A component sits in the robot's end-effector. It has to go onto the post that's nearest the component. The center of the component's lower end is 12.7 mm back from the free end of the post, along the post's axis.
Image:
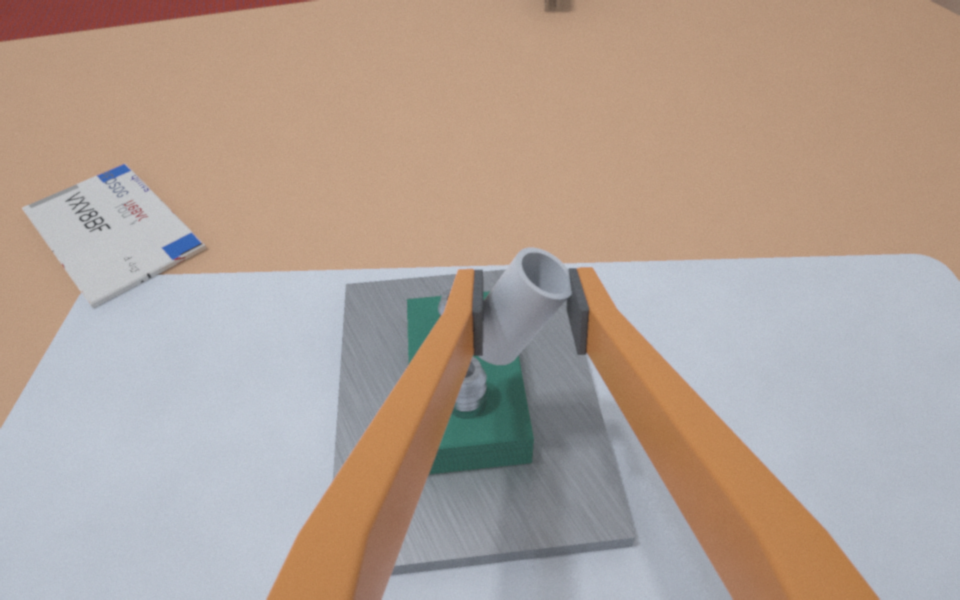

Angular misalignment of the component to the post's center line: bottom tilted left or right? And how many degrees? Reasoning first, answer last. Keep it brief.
Bottom at (491, 340)
20 mm back along its center line: (526, 296)
If it were straight, that would be at (490, 291)
The difference has a component of 36.1 px right
At about 3.93 px/mm, that's 36.1 / 3.93 = 9.2 mm
Its rear end leans asin(9.2 / 20) = 27° that way, so its bottom points left
Final answer: Left, 27°
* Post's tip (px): (464, 368)
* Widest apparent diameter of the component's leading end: 59 px
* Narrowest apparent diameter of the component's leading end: 41 px
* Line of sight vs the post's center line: 36°
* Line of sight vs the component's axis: 46°
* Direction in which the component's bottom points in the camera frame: [-0.44, 0.61, 0.65]
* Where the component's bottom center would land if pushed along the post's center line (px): (492, 367)
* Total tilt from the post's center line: 27°
